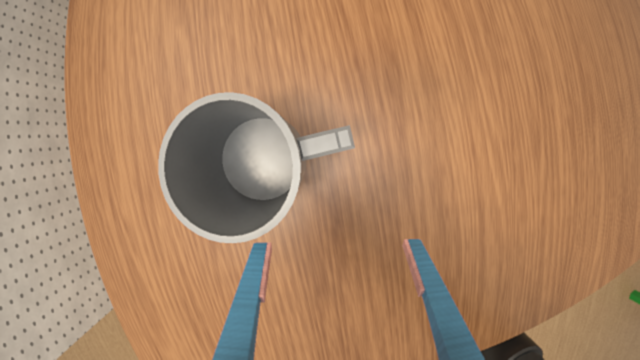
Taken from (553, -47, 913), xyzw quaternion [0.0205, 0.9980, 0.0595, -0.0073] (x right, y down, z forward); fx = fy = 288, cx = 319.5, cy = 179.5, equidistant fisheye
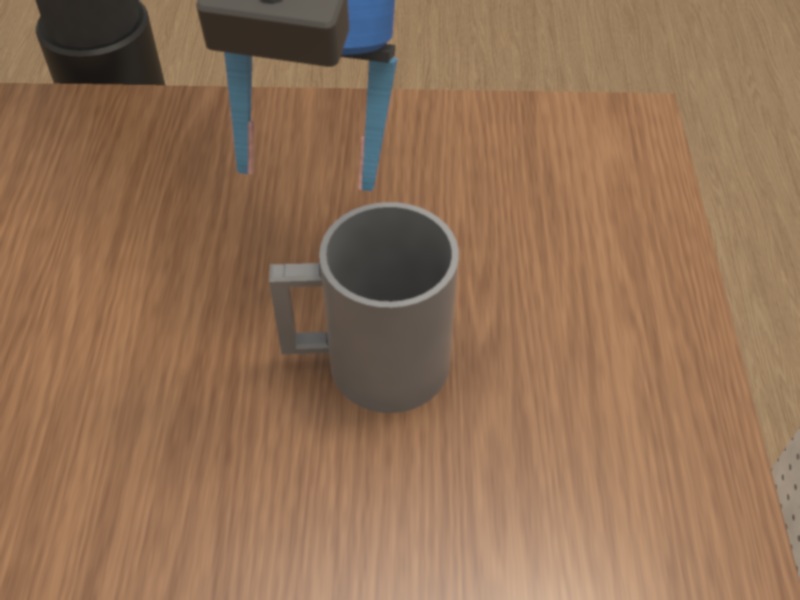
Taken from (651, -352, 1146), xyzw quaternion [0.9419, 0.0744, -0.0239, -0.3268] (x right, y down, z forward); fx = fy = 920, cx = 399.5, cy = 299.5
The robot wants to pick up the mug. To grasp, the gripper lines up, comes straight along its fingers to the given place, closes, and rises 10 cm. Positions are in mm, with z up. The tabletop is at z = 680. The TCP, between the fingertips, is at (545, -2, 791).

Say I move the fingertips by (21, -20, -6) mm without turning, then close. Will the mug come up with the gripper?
No.
